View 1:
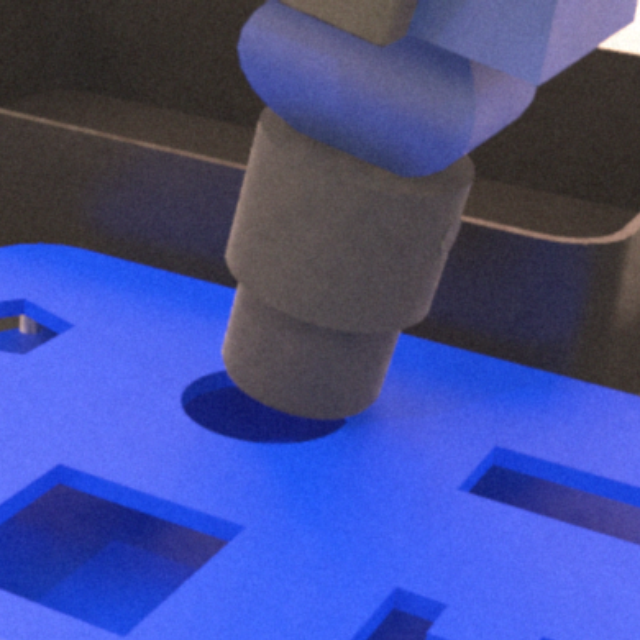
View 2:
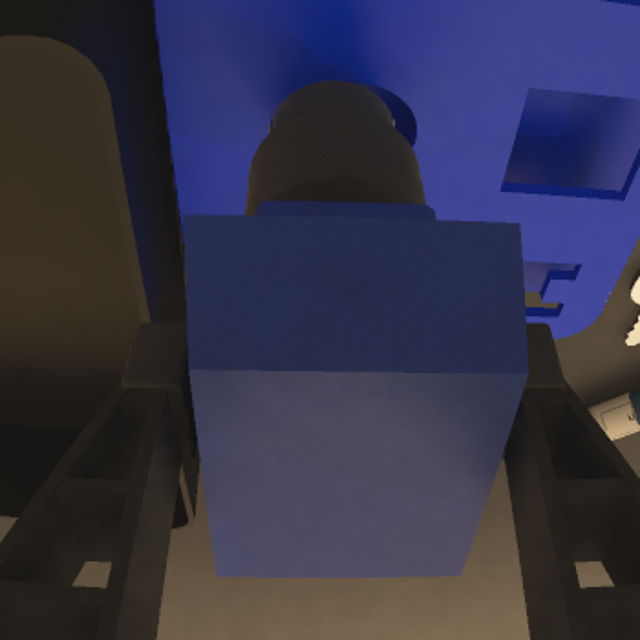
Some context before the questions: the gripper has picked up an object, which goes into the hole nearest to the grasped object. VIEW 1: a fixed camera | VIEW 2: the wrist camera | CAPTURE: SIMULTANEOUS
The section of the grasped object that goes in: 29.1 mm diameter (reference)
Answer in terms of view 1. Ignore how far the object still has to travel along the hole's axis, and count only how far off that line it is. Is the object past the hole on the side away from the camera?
Yes

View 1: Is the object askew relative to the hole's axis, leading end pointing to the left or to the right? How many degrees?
left, 10°

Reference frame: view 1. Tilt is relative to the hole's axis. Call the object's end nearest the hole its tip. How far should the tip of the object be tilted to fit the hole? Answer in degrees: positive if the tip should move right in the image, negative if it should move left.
+10°

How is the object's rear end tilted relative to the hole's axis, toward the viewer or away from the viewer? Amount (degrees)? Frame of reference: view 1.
toward, 6°
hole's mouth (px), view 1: [265, 403]
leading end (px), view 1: [299, 373]
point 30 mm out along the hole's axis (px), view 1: [278, 244]
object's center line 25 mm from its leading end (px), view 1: [336, 251]
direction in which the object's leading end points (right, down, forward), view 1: [-0.22, 0.82, 0.53]
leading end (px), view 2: [332, 133]
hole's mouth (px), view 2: [353, 132]
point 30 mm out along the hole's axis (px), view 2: [354, 226]
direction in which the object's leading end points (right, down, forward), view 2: [-0.03, -0.70, 0.71]
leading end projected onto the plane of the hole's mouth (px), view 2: [332, 119]
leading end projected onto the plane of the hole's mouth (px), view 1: [297, 399]

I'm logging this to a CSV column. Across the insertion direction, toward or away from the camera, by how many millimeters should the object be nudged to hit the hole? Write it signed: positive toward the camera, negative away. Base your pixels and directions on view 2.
-4

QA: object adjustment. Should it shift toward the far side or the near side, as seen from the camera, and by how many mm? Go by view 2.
Far side, 4 mm
